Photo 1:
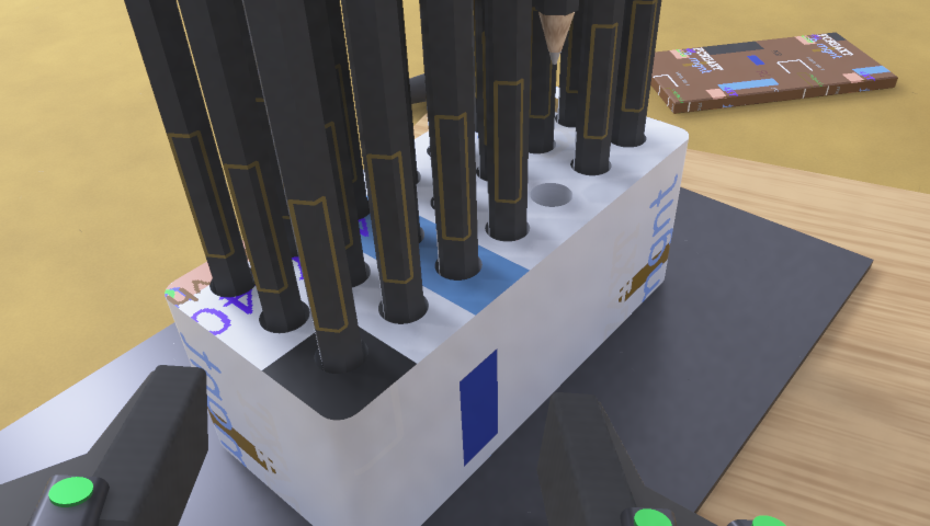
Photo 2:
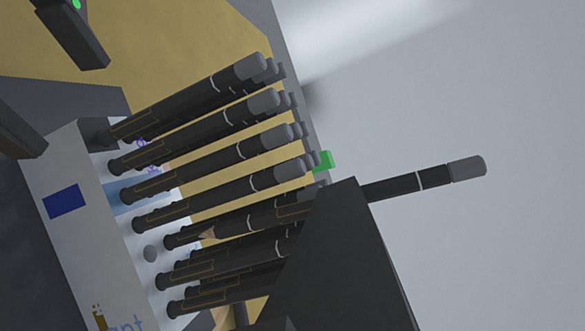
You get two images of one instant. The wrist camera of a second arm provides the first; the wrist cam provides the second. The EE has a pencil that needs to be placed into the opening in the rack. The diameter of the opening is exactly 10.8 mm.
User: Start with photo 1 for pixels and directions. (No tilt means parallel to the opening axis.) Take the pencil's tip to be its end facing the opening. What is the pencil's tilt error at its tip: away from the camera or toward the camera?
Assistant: The tip is off by 4° toward the camera.
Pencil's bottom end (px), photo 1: (554, 63)
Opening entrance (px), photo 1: (551, 194)
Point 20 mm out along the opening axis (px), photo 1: (554, 124)
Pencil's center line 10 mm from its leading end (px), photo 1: (556, 18)
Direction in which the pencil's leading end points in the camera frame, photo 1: [0.03, 0.82, 0.58]
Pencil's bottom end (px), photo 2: (198, 236)
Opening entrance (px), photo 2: (150, 253)
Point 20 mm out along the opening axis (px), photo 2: (177, 245)
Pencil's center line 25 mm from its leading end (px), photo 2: (239, 226)
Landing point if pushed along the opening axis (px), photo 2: (150, 252)
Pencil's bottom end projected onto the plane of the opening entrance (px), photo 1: (548, 195)
